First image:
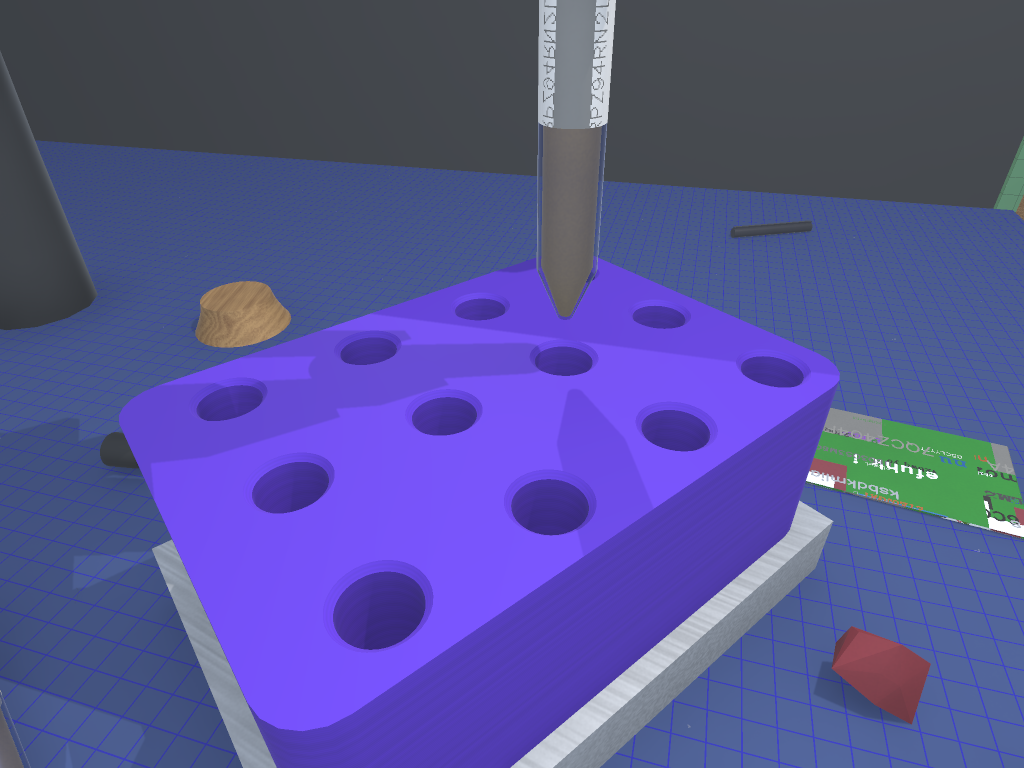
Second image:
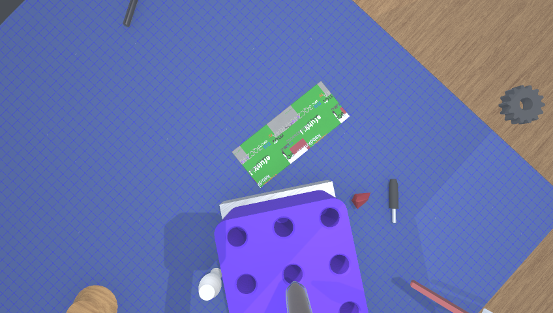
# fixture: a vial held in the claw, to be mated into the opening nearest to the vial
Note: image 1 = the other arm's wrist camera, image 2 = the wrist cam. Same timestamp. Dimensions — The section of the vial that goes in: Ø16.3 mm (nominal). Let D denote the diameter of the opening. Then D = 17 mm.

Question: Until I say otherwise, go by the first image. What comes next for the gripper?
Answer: It's lined up and straight, so guide it straight in.
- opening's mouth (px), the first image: (563, 356)
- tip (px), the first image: (564, 316)
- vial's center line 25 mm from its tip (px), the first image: (568, 231)
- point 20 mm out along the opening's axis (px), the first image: (566, 295)
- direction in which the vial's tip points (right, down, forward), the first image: [0.01, 0.82, 0.57]
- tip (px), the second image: (294, 283)
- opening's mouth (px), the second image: (293, 275)
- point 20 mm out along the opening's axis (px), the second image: (295, 287)
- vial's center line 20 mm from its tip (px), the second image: (297, 298)
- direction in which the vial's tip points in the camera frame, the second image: [-0.02, 0.02, 1.00]
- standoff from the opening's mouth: 0.0133 m
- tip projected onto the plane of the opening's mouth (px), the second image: (293, 275)
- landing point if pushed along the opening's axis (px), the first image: (563, 356)
